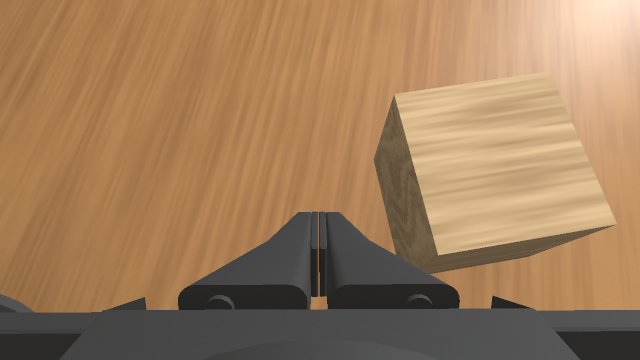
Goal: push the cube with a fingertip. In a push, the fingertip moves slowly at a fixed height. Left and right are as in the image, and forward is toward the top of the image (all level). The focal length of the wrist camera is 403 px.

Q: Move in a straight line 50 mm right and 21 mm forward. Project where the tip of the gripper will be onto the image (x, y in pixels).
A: (467, 169)

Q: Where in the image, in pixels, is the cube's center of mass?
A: (468, 184)

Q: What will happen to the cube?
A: It slides along with almost no turn.

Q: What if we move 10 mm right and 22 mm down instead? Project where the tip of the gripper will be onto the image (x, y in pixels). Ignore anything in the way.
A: (345, 246)
